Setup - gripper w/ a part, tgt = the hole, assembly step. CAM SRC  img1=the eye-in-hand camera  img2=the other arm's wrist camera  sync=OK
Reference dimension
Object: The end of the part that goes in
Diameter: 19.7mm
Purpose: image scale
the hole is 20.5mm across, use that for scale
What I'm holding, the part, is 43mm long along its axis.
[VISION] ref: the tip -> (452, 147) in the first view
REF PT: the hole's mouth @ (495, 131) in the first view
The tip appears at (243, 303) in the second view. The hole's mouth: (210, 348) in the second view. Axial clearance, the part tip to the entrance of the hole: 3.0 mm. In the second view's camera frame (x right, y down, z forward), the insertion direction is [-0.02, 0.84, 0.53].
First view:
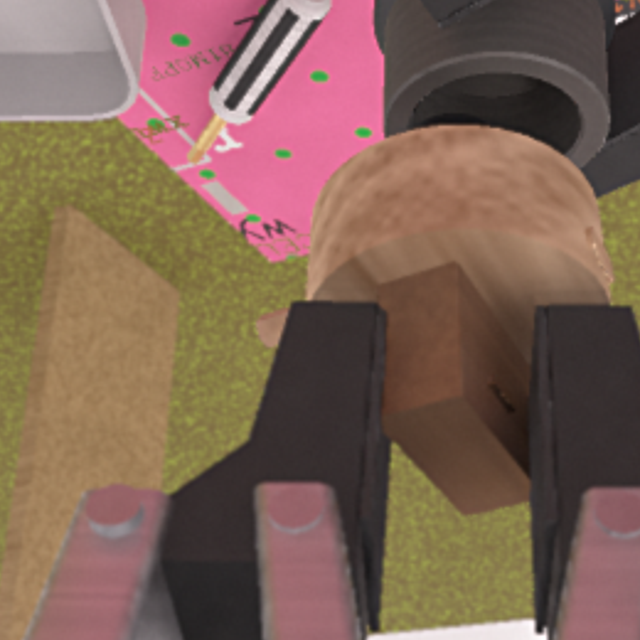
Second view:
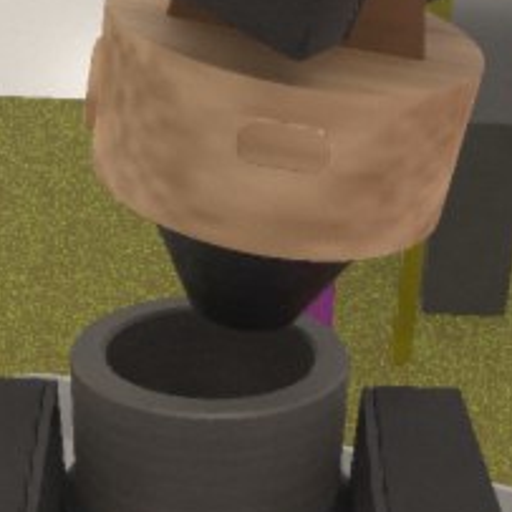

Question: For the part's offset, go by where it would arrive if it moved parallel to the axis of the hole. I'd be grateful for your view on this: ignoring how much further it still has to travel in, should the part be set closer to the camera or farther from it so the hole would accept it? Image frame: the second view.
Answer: closer
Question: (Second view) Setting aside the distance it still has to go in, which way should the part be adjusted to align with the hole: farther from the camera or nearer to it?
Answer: Nearer
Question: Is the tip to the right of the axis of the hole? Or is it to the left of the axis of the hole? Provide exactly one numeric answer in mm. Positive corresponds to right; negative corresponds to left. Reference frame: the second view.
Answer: 3.1
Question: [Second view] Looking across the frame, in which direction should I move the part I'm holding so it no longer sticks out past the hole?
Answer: To the left.
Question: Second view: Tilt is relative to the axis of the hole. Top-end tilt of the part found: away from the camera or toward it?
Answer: The top end is tilted 5° toward the camera.
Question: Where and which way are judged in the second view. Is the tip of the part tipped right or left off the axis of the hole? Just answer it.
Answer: left
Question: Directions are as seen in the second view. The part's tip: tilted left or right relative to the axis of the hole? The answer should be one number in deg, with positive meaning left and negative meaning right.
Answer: 8
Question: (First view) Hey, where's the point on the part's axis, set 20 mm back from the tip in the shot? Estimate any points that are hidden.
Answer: (457, 278)
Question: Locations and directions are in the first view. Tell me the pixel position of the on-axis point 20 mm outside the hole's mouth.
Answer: (498, 275)
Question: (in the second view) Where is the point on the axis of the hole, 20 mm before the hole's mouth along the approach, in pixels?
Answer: (215, 143)
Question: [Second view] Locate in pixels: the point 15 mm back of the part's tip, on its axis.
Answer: (270, 159)
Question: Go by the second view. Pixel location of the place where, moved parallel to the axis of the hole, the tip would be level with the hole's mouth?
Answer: (242, 331)
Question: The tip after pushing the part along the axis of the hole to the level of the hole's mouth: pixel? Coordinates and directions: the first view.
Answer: (452, 126)
